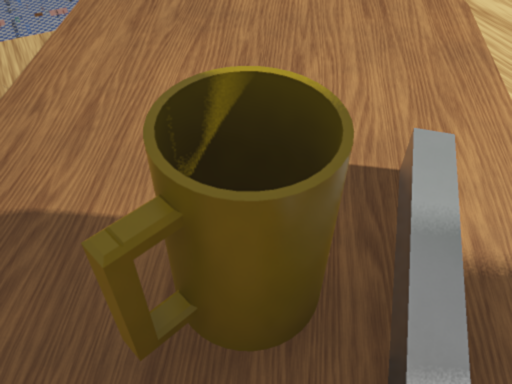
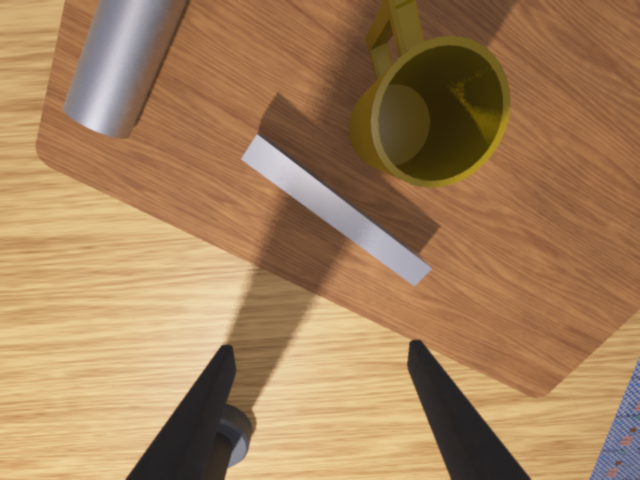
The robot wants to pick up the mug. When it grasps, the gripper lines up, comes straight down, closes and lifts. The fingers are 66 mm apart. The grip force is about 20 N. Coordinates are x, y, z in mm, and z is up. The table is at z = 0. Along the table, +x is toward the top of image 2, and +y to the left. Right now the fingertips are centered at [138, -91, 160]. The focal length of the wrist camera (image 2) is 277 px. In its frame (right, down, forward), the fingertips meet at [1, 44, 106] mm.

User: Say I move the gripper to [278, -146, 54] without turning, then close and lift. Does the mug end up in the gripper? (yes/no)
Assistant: yes
